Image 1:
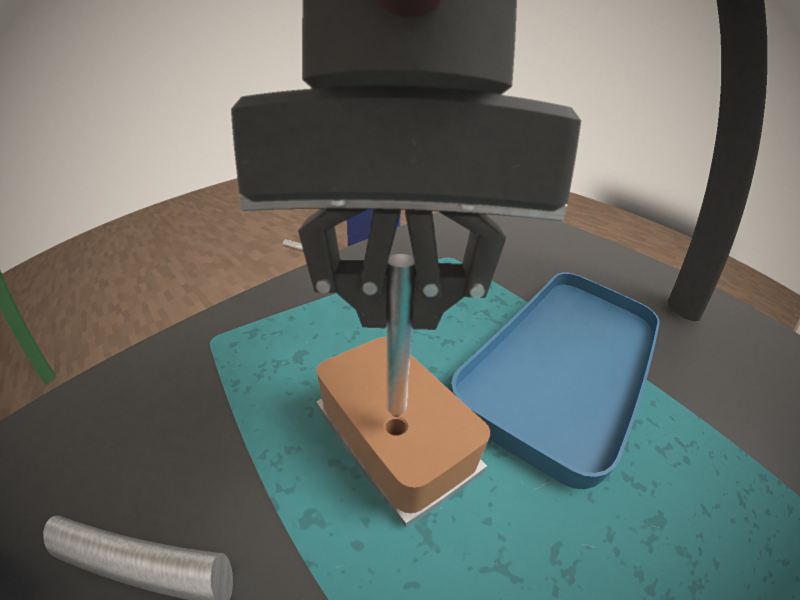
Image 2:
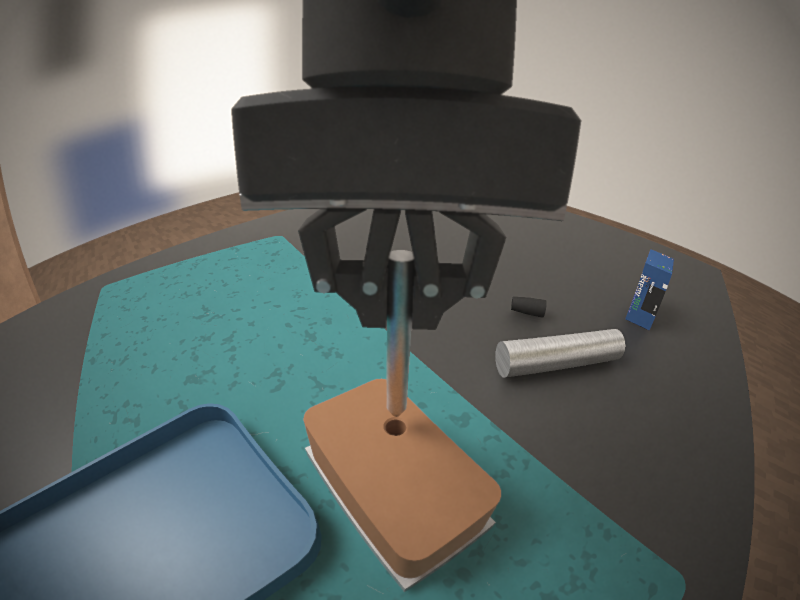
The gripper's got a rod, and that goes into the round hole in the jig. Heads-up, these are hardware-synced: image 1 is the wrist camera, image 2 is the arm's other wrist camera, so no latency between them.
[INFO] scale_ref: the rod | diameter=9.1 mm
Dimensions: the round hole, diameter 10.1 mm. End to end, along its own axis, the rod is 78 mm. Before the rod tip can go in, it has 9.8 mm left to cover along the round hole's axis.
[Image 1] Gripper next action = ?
It's lined up and straight, so guide it straight in.
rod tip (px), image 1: (396, 413)
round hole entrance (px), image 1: (395, 425)
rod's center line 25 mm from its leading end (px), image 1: (397, 377)
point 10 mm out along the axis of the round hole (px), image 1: (396, 413)
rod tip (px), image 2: (396, 413)
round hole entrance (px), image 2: (395, 426)
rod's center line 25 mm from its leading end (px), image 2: (397, 374)
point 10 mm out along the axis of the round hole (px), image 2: (396, 413)
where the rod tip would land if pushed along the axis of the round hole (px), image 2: (395, 426)
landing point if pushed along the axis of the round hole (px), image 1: (395, 425)
